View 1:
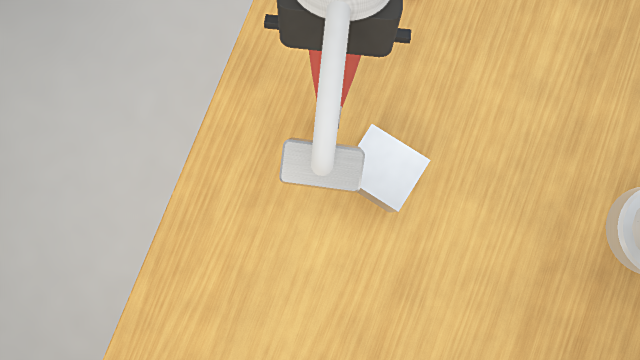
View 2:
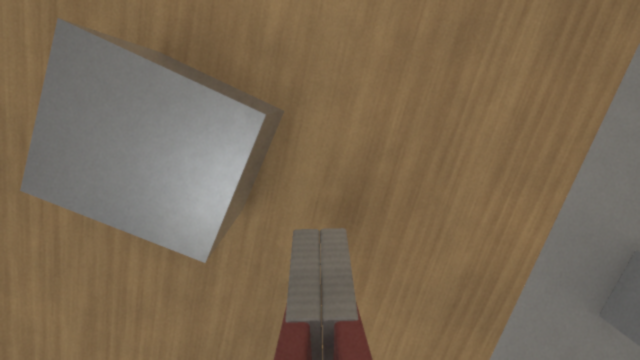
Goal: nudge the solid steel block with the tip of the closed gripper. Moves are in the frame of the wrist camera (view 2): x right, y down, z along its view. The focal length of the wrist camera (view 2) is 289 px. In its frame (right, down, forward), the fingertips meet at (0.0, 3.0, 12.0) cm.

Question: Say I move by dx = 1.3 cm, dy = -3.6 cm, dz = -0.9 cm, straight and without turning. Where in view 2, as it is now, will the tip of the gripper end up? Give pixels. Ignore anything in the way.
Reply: (355, 162)

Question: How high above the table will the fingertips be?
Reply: 3.3 cm

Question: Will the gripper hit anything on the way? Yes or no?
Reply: No

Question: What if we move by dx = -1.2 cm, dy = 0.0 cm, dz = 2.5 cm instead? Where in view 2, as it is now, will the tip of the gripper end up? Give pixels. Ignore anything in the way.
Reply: (296, 239)

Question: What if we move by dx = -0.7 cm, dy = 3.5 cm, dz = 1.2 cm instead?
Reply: (304, 321)
